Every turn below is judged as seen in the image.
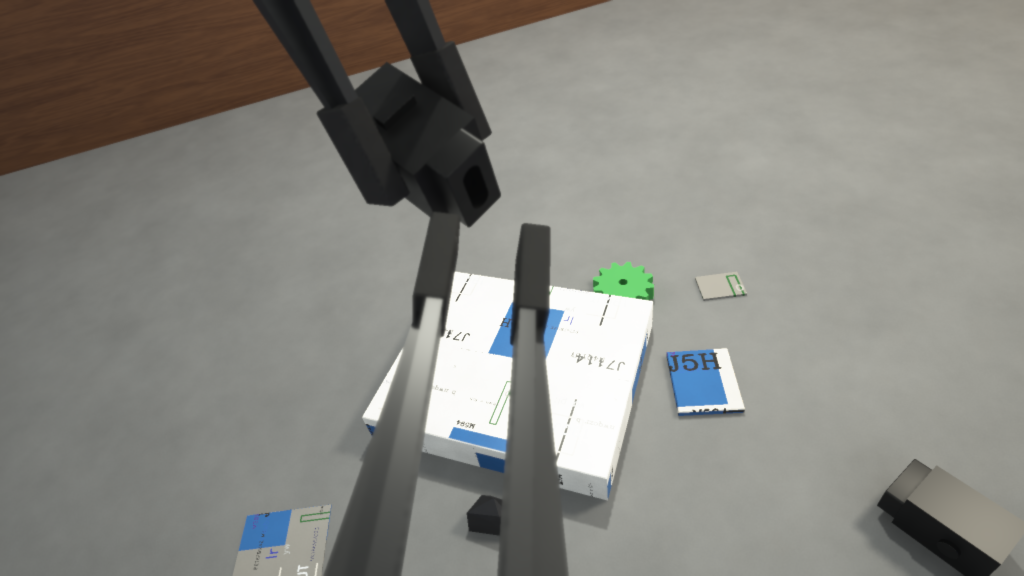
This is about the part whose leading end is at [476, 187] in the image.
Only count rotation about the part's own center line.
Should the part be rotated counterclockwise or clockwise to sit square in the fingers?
Clockwise
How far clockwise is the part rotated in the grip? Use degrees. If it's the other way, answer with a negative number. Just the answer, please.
-15
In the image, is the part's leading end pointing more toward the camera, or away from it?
Toward
